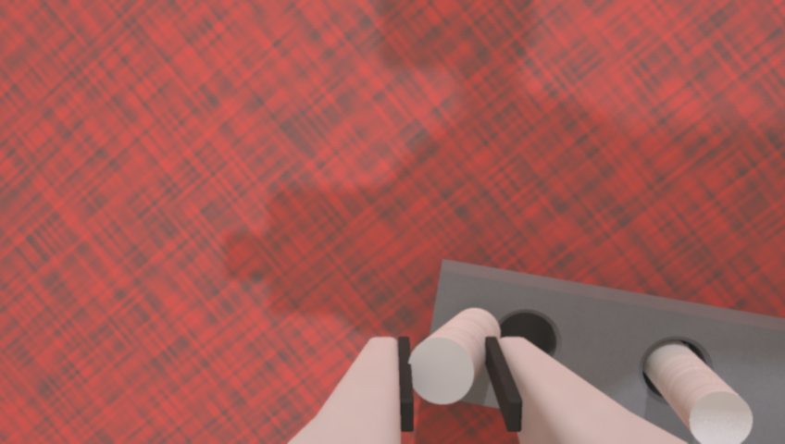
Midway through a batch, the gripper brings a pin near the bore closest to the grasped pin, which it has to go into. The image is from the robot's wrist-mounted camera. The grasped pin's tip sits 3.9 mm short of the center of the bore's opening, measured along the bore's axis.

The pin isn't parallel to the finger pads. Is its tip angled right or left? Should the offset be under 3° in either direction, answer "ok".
Right
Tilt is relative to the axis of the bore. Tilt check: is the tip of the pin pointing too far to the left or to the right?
right
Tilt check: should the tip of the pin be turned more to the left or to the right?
left
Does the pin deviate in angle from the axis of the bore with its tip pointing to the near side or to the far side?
Far side
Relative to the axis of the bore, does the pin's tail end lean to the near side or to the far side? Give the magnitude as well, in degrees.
Near side, 8°
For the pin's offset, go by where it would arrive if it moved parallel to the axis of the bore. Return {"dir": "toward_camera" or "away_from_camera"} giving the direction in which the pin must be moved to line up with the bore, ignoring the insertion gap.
{"dir": "away_from_camera"}
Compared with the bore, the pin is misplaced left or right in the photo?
Left
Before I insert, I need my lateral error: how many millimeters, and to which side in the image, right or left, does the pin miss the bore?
11.8 mm, left
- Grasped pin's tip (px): (475, 333)
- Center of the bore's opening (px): (525, 343)
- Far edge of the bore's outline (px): (531, 373)
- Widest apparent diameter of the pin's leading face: 51 px
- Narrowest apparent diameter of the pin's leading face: 49 px
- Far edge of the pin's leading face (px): (479, 357)
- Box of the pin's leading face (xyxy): [450, 308, 500, 358]
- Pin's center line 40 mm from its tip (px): (445, 365)
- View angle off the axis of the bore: 17°
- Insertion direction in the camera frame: [0.10, -0.12, 0.99]
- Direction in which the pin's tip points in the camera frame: [0.26, 0.00, 0.97]
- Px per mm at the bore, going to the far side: 3.9
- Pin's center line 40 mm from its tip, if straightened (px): (478, 391)
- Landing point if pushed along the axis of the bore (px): (474, 328)
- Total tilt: 11°
